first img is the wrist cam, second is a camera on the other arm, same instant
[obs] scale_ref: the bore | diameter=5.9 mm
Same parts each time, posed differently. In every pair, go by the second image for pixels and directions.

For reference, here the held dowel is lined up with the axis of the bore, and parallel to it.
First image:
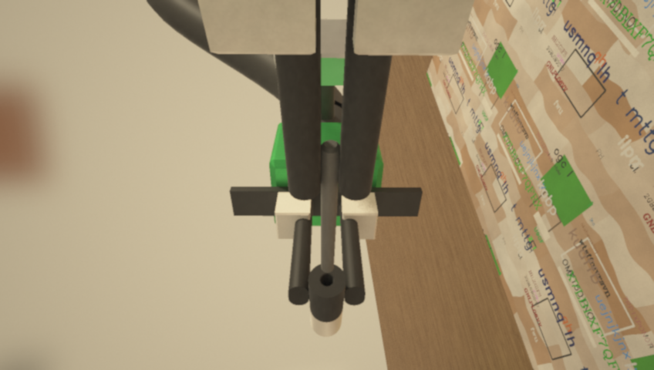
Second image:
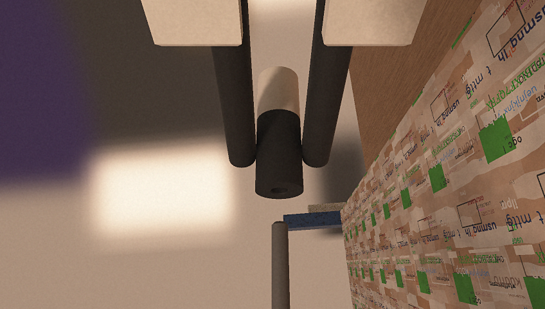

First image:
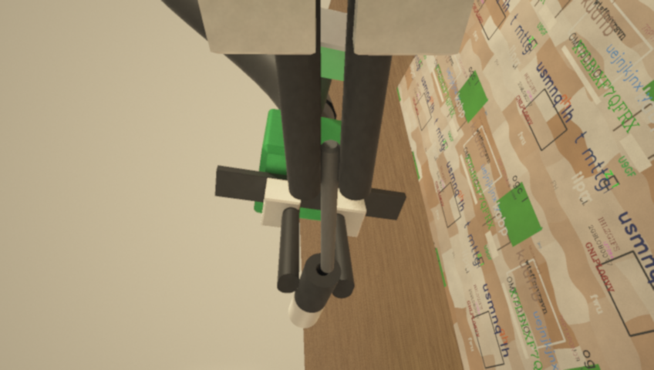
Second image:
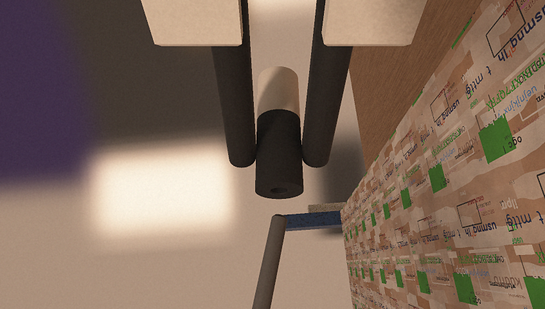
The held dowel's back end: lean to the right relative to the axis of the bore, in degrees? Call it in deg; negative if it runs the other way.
-12
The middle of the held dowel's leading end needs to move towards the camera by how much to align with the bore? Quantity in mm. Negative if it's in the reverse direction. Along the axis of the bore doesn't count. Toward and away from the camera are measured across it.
3
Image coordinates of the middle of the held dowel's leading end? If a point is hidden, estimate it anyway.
(280, 215)

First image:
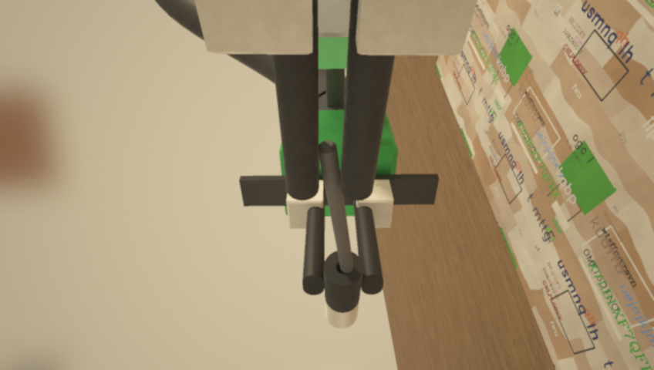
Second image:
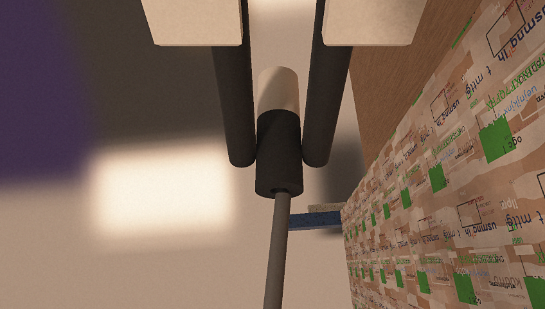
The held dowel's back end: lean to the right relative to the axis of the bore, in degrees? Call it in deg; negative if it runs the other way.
-6
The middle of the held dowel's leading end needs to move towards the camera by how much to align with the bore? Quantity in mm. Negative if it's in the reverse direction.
1
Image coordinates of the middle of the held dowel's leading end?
(283, 192)

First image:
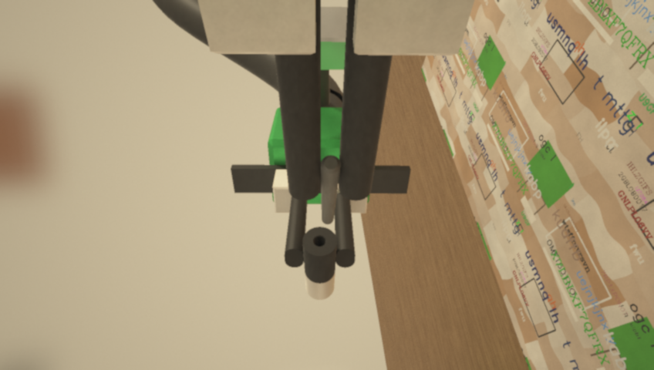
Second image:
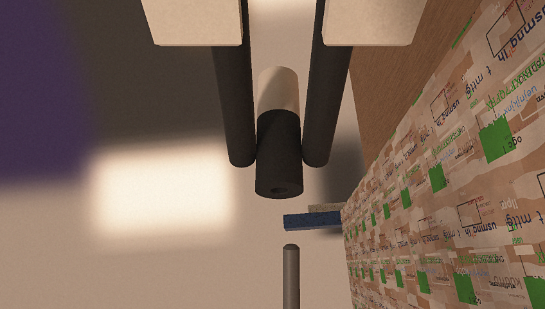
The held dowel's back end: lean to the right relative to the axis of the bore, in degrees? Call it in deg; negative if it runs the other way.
-1
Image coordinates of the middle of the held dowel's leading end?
(291, 244)

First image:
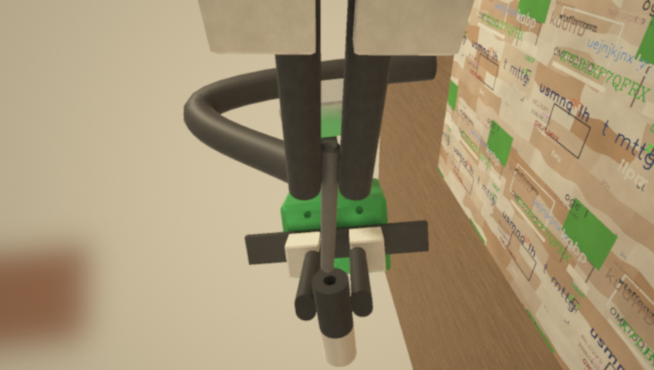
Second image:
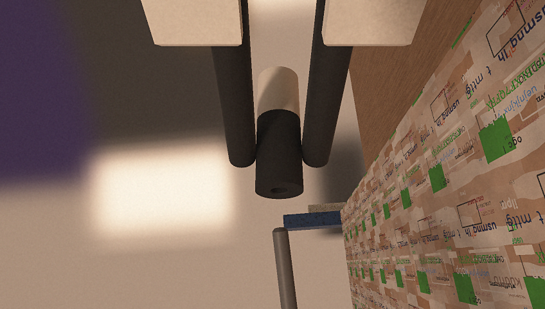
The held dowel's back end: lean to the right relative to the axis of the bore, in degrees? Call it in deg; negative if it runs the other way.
6
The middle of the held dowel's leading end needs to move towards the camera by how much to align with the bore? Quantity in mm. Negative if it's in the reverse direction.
5
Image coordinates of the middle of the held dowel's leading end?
(279, 227)

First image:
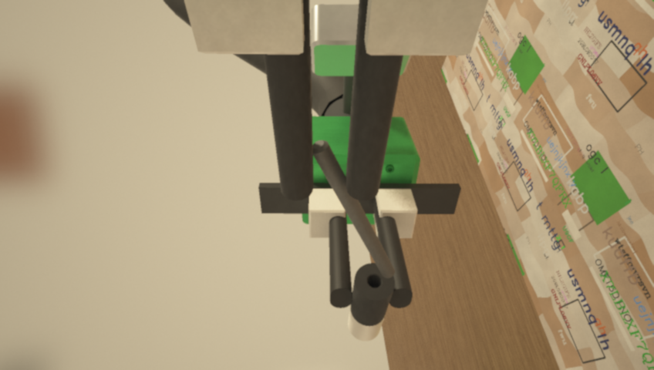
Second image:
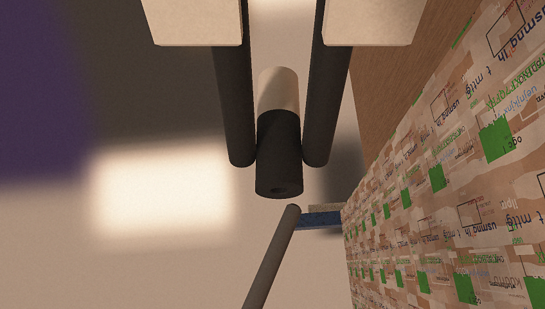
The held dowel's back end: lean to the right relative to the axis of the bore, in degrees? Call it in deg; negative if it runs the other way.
-23
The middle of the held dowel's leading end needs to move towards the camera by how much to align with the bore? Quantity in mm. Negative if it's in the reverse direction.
0
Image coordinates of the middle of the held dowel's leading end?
(295, 206)
